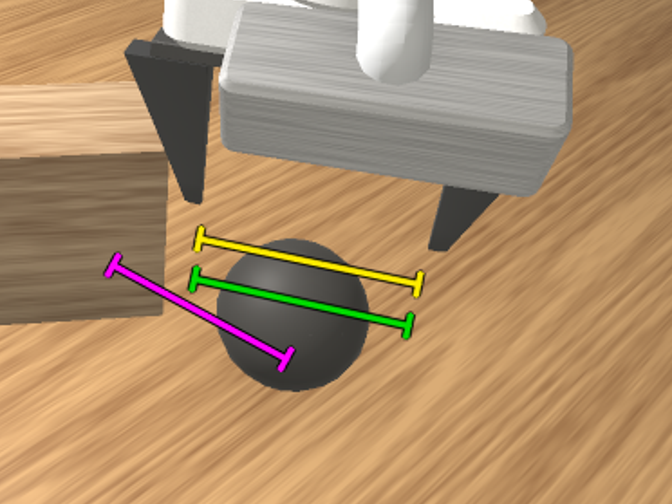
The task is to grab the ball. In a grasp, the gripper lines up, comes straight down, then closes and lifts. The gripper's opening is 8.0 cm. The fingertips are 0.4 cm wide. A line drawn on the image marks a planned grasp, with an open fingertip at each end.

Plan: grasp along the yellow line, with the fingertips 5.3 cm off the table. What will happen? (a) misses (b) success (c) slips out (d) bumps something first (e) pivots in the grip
c
